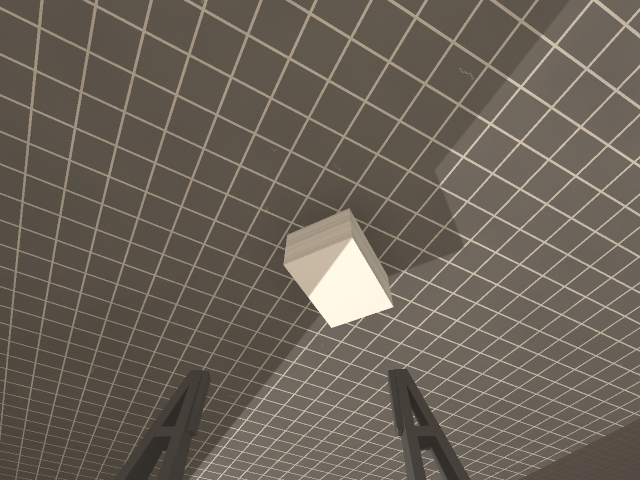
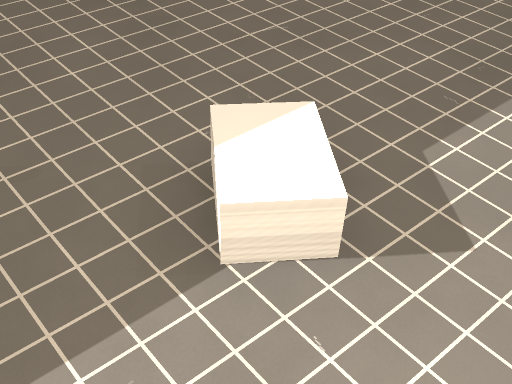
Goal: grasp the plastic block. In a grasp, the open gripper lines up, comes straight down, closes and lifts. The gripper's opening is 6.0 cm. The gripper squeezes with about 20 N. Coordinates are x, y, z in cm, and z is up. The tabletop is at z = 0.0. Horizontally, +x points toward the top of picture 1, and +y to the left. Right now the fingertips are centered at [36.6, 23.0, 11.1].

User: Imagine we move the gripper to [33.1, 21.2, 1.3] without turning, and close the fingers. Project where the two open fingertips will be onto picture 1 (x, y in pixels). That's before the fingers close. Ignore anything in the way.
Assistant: [288, 263] and [390, 262]

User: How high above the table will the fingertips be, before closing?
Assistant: 1.3 cm

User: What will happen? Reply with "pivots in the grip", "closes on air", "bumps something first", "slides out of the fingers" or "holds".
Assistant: holds

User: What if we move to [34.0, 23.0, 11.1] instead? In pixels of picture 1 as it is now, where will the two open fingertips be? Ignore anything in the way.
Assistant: [222, 414] and [380, 414]

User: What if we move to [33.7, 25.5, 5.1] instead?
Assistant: [196, 304] and [314, 304]

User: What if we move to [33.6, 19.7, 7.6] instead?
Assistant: [311, 347] and [443, 346]

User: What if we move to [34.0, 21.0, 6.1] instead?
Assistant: [283, 315] and [409, 314]
